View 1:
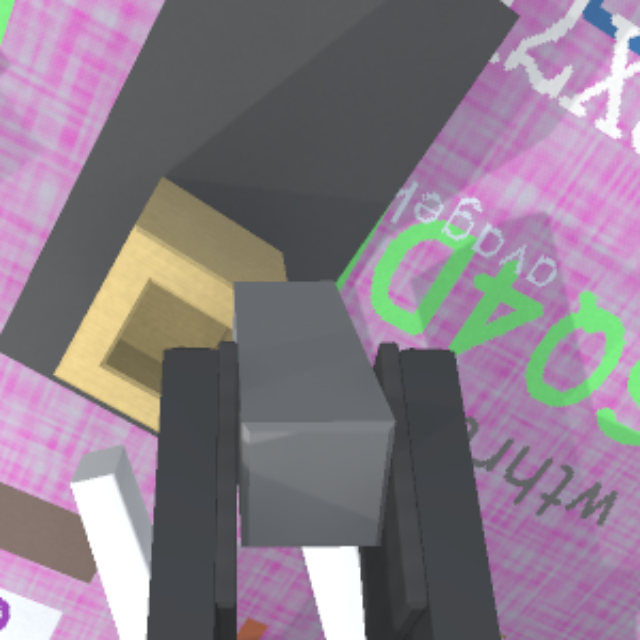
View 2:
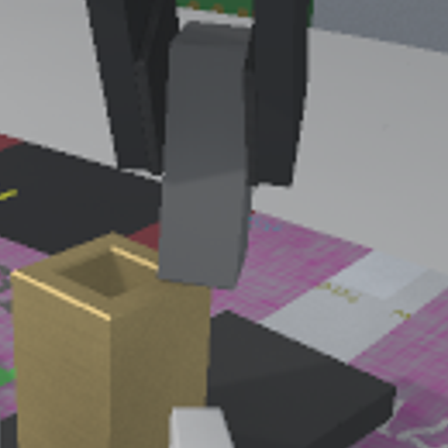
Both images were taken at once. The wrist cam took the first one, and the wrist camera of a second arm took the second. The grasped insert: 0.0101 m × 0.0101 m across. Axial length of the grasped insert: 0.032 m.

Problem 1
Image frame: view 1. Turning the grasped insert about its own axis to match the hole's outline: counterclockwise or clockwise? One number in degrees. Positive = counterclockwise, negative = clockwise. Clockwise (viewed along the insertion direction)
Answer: -32
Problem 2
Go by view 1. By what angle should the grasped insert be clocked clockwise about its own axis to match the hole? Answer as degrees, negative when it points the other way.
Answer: +32
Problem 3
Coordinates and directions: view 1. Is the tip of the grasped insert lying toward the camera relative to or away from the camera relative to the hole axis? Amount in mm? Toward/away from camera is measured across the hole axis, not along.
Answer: 3.4 mm toward
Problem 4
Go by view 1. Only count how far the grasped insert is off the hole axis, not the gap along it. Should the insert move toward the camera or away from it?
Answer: away
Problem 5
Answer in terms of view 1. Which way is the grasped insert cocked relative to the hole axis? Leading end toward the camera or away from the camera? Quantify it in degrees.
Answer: 1° toward
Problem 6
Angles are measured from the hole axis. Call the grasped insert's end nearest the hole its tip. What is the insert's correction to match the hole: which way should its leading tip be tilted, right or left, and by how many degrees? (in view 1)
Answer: Right, 2 degrees
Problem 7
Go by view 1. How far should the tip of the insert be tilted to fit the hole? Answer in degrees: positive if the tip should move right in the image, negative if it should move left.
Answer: +2°
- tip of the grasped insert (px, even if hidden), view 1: (281, 327)
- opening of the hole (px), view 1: (171, 350)
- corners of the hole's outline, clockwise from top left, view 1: (151, 282), (239, 335), (189, 412), (104, 365)
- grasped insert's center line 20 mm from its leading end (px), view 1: (299, 413)
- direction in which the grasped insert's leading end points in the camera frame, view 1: [-0.02, -0.51, 0.86]
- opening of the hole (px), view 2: (111, 271)
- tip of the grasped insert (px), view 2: (202, 270)
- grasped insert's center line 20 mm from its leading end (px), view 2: (213, 125)
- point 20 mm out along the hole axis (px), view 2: (112, 125)
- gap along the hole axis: 0.4 mm
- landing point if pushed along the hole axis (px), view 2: (202, 272)
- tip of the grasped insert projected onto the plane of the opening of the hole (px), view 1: (281, 326)
